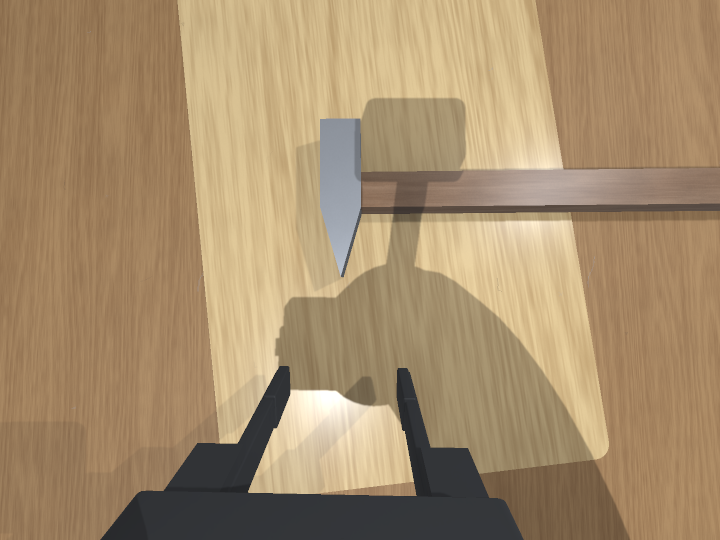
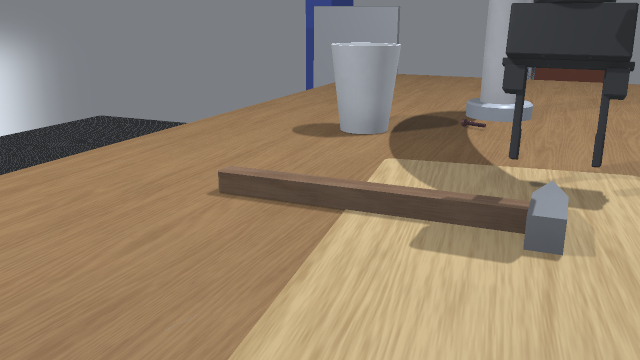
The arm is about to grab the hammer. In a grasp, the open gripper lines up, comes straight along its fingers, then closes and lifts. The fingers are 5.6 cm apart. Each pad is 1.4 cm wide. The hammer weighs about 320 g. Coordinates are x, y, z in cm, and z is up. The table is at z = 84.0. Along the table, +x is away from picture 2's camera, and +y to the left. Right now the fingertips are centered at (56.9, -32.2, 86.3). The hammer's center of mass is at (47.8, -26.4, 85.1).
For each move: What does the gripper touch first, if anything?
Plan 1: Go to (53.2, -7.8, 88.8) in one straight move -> Nothing
